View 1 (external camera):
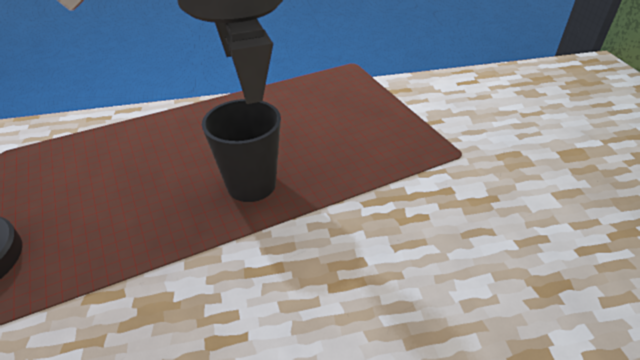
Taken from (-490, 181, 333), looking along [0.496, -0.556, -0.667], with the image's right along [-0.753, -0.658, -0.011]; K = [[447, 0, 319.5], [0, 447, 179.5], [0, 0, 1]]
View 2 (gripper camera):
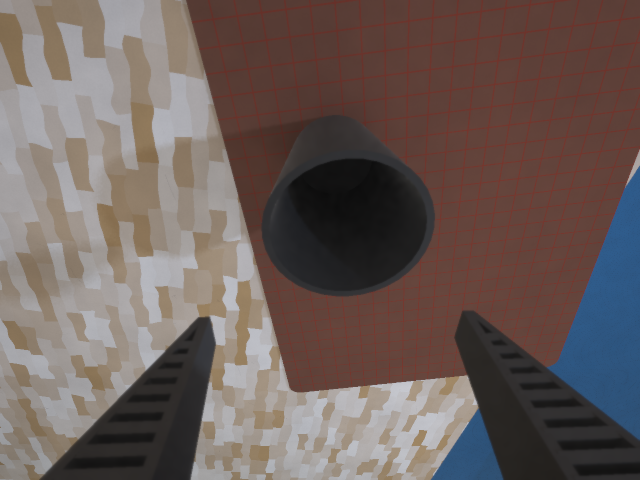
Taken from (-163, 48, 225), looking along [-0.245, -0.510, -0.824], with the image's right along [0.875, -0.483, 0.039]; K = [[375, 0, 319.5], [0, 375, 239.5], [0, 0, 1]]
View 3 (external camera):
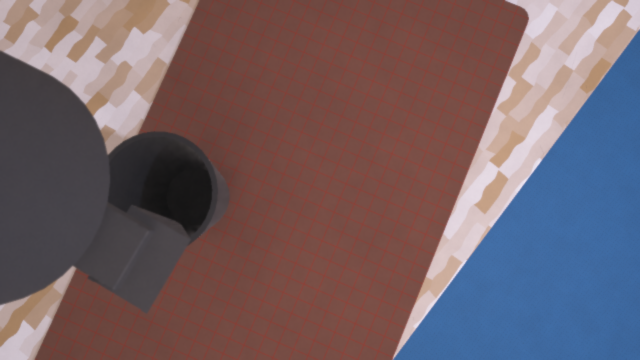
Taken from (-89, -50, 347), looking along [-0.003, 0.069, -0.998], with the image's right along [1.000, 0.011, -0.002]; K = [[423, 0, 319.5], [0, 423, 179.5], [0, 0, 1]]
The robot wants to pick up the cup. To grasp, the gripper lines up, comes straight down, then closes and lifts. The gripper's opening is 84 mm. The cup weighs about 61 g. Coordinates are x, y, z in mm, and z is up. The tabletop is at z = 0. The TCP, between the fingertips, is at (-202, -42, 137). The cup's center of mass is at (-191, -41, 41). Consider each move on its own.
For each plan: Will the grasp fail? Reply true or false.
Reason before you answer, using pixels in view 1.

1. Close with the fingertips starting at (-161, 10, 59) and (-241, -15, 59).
Open fingertips: (185, 154) and (260, 176)
Their height above the table: 59 mm
Way in: clear.
The fingers overlap it by 28 mm from their tips.
They meet a corner or a slope.
That's too steep for friction to hold.
Answer: true

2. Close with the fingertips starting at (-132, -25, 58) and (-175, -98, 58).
Open fingertips: (197, 128) and (273, 113)
Their height above the table: 58 mm
Way in: clear.
The fingers overlap it by 29 mm from their tips.
They meet a corner or a slope.
That's too steep for friction to hold.
Answer: true

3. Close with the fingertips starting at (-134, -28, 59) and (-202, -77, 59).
Open fingertips: (199, 127) and (278, 130)
Their height above the table: 59 mm
Way in: a finger hits the cup at (275, 112).
Answer: true

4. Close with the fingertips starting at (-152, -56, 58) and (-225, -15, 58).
Open fingertips: (231, 122) and (248, 170)
Their height above the table: 58 mm
Way in: clear.
The fingers overlap it by 29 mm from their tips.
Width at the pads: 75 mm
Once gripped, the pads press on it about 5° from head-on.
Weight: about 61 g
Center of mass: (247, 156), 6 mm horizontally from the middle of where it's gripped
The pads can hold that.
Answer: false

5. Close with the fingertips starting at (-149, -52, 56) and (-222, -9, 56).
Open fingertips: (226, 124) and (242, 172)
Their height above the table: 56 mm
Way in: clear.
The fingers overlap it by 30 mm from their tips.
Width at the pads: 75 mm
Once gripped, the pads press on it head-on.
Weight: about 61 g
Center of mass: (247, 156), 12 mm horizontally from the middle of where it's gripped
The pads can hold that.
Answer: false

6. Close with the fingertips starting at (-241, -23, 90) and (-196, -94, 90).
Open fingertips: (262, 145) and (283, 96)
Their height above the table: 90 mm
Way in: clear.
Between the pads: nothing. They close 3 mm short of it.
Answer: true

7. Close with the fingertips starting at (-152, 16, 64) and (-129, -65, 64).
Open fingertips: (174, 149) and (223, 106)
Their height above the table: 64 mm
Way in: clear.
Between the pads: nothing. They close 8 mm to the side of it.
Answer: true

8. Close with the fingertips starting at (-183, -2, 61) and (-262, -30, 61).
Open fingertips: (208, 155) and (287, 175)
Their height above the table: 61 mm
Way in: a finger hits the cup at (203, 130).
Answer: true
